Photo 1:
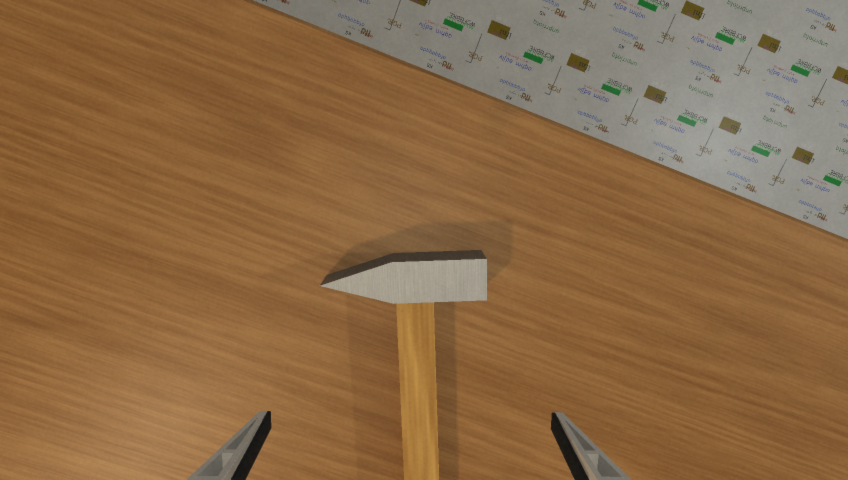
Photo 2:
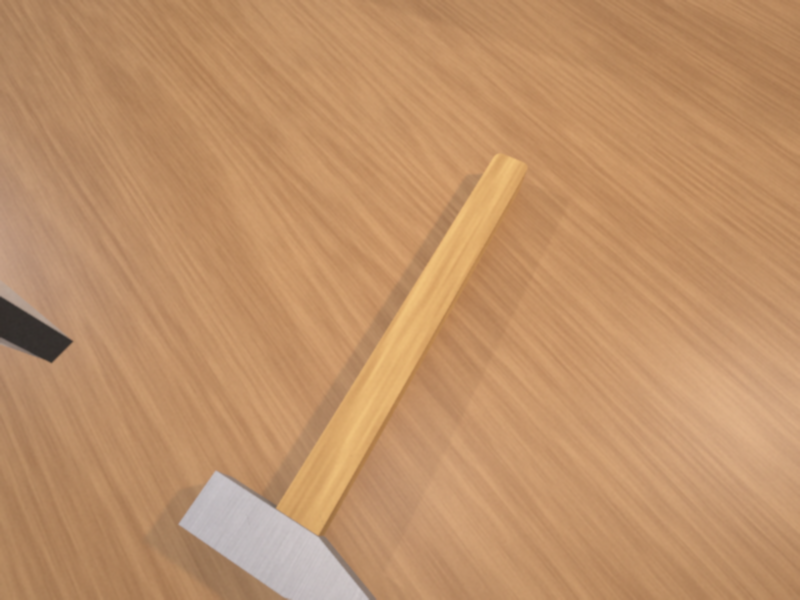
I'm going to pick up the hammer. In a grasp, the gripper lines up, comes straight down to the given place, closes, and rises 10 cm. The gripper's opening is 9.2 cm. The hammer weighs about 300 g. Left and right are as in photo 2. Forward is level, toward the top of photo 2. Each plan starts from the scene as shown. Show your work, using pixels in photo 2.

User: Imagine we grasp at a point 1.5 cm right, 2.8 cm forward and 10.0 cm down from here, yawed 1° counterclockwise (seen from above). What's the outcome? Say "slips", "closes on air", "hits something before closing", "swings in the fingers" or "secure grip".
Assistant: Open fingertips: (259, 373) and (449, 490)
Their height above the table: 2.3 cm
Way in: clear.
Between the pads: nothing. They close 0.7 cm short of it.
Answer: closes on air

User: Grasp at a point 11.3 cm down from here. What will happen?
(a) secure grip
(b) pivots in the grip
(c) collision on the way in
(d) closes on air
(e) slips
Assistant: Open fingertips: (226, 444) and (409, 574)
Their height above the table: 1.0 cm
Way in: clear.
The fingers overlap it by 0.6 cm from their tips.
Width at the pads: 1.9 cm
Once gripped, the pads press on it head-on.
Weight: about 300 g
Center of mass: (302, 505), 0.4 cm horizontally from the middle of where it's gripped
The pads can hold that.
Answer: a

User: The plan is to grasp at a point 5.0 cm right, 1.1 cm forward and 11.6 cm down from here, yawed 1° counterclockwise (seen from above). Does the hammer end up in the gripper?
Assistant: Open fingertips: (343, 421) and (535, 539)
Their height above the table: 0.8 cm
Way in: a finger hits the hammer at (344, 411).
Answer: No.

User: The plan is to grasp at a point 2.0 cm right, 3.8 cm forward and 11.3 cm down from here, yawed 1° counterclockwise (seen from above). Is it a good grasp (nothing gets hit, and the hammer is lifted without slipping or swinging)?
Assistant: Open fingertips: (281, 360) and (456, 469)
Their height above the table: 1.0 cm
Way in: clear.
The fingers overlap it by 0.7 cm from their tips.
Width at the pads: 1.9 cm
Once gripped, the pads press on it head-on.
Weight: about 300 g
Center of mass: (302, 505), 4.5 cm horizontally from the middle of where it's gripped
The pads can hold that.
Answer: Yes.

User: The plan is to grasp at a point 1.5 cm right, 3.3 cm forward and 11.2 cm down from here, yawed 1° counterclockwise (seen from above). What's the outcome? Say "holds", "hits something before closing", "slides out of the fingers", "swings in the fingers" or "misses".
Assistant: Open fingertips: (267, 371) and (445, 480)
Their height above the table: 1.1 cm
Way in: clear.
The fingers overlap it by 0.5 cm from their tips.
Width at the pads: 1.9 cm
Once gripped, the pads press on it head-on.
Weight: about 300 g
Center of mass: (302, 505), 3.8 cm horizontally from the middle of where it's gripped
The pads can hold that.
Answer: holds

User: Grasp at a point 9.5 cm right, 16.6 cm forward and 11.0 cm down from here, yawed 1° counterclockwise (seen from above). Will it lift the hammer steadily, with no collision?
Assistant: Open fingertips: (434, 148) and (584, 216)
Their height above the table: 1.3 cm
Way in: clear.
The fingers overlap it by 0.3 cm from their tips.
Width at the pads: 1.9 cm
Once gripped, the pads press on it head-on.
Weight: about 300 g
Center of mass: (302, 505), 19.3 cm horizontally from the middle of where it's gripped
That's more twist than the pads can resist.
Answer: No.
